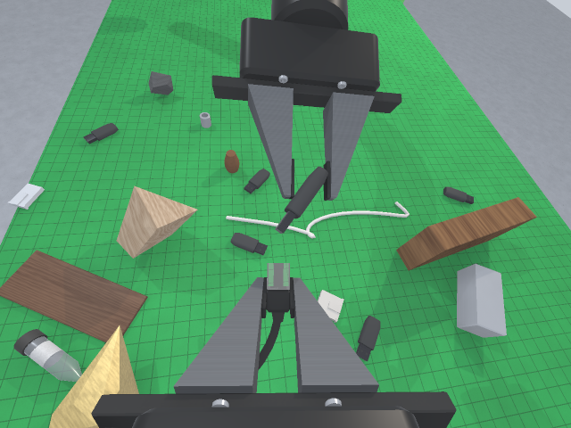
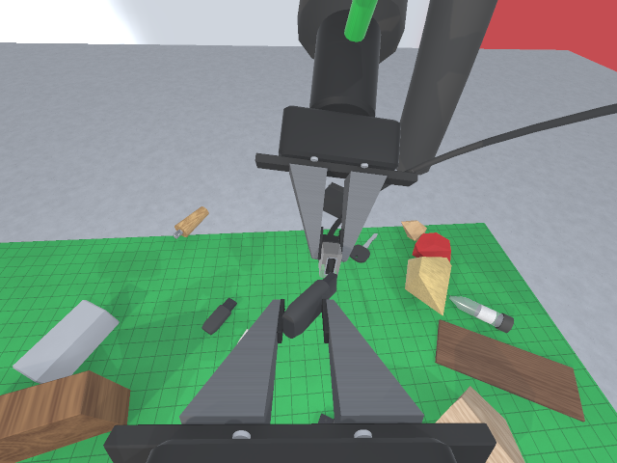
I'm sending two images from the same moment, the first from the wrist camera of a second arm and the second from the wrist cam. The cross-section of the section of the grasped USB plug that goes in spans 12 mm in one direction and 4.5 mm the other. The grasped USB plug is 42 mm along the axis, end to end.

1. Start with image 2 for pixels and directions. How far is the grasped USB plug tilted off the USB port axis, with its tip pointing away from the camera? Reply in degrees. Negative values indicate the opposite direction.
+11

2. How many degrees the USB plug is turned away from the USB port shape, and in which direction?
8° counterclockwise

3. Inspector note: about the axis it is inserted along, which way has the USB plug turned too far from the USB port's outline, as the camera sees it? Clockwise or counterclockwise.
counterclockwise

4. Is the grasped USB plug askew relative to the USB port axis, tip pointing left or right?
Right

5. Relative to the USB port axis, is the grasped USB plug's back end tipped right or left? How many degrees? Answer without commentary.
33° left

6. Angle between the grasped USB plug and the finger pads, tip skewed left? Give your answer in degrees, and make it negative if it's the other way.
-35

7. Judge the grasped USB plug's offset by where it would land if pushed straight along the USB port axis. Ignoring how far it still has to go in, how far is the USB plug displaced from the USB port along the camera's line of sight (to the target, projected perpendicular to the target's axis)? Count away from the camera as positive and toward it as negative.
-2.3 mm

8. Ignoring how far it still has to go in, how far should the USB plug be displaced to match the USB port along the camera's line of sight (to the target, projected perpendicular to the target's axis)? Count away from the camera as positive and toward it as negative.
+2.3 mm
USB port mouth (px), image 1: (278, 263)
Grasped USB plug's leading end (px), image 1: (279, 231)
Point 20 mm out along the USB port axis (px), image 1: (279, 226)
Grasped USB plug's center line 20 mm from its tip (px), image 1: (299, 202)
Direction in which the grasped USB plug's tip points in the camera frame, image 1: [-0.58, 0.80, -0.17]
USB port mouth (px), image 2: (330, 266)
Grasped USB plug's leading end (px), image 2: (333, 281)
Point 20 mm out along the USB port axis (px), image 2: (333, 288)
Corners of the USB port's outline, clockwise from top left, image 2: (328, 258), (336, 258), (332, 274), (325, 273)
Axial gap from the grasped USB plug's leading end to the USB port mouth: 17.2 mm
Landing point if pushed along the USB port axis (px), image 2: (331, 263)
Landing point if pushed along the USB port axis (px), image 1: (278, 263)
